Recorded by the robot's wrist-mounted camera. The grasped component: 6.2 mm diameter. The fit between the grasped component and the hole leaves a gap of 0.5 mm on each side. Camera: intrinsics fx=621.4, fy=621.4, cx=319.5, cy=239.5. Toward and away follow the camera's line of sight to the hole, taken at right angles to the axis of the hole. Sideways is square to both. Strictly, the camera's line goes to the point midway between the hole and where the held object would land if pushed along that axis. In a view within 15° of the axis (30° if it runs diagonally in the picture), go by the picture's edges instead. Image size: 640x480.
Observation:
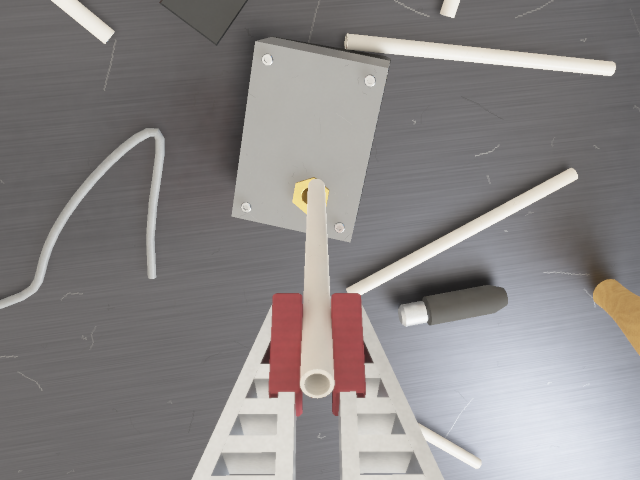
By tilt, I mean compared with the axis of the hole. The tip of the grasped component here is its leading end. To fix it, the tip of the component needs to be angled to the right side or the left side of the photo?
It needs to be angled to the right side.

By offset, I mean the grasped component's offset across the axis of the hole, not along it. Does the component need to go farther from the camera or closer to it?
Farther from the camera, by 8.8 mm.

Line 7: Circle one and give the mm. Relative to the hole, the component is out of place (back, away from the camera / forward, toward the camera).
Forward, toward the camera, 8.8 mm
